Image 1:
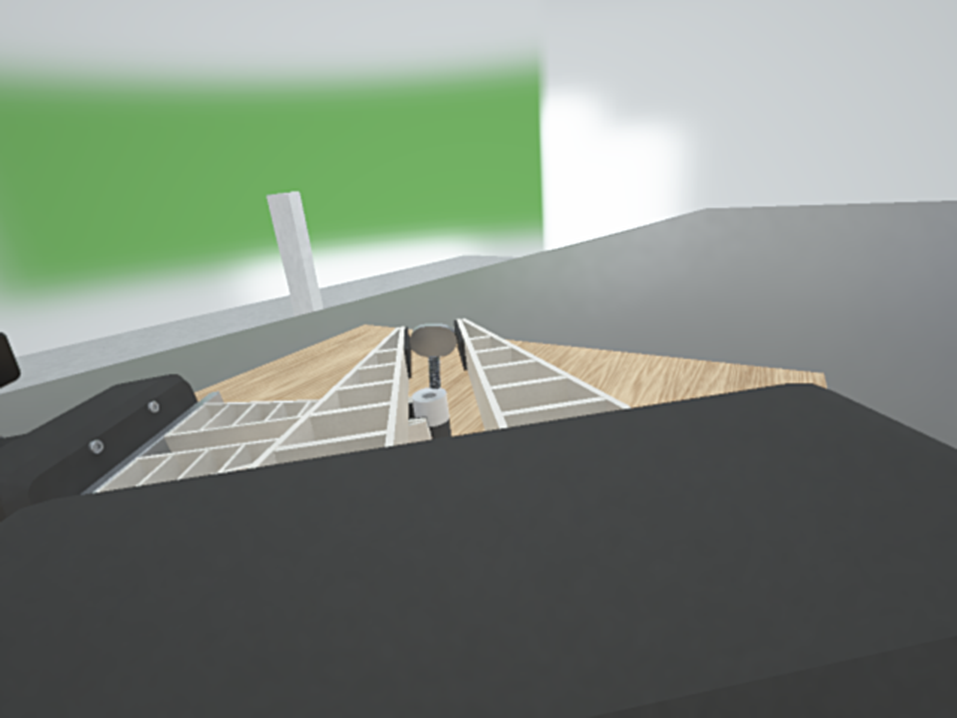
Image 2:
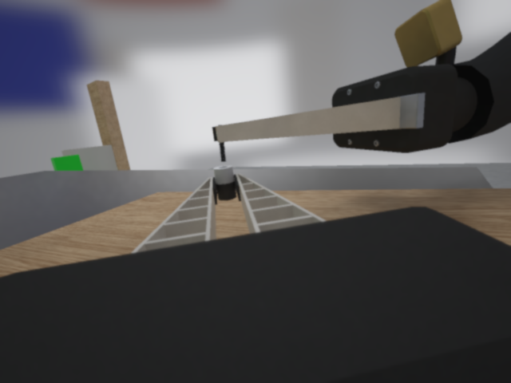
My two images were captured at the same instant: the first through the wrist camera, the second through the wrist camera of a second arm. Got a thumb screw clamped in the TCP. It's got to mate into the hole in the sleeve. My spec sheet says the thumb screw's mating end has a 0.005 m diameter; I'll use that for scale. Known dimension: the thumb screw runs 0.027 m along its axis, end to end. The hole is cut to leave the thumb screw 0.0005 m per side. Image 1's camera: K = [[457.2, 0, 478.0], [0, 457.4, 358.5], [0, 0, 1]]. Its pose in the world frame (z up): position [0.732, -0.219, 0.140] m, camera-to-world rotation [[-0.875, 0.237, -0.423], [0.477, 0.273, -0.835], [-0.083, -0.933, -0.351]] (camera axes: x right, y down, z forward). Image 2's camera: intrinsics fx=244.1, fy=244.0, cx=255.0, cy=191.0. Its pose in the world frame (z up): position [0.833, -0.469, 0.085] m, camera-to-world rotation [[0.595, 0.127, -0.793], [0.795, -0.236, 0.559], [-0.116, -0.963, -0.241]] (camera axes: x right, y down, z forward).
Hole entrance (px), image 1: [429, 394]
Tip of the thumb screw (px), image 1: [435, 387]
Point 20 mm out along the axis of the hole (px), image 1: [422, 349]
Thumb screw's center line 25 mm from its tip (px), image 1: [432, 329]
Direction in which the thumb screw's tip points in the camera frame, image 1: [0.00, 0.92, 0.40]
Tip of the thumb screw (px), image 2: [223, 161]
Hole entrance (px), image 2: [222, 167]
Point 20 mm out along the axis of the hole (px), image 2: [218, 139]
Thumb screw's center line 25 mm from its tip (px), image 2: [220, 127]
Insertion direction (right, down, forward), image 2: [0.11, 0.96, 0.26]
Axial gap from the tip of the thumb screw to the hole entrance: 3 mm
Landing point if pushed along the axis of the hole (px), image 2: [224, 166]
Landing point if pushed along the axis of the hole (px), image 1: [436, 394]
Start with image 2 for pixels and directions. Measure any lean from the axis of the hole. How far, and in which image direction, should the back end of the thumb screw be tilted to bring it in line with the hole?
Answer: 3° to the left
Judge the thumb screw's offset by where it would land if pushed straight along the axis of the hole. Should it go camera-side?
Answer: Yes.
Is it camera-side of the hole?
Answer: No.
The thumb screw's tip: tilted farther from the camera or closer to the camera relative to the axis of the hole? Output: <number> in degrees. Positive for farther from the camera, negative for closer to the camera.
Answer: -6
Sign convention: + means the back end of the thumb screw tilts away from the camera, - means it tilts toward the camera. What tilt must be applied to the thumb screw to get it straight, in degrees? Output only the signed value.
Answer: -6
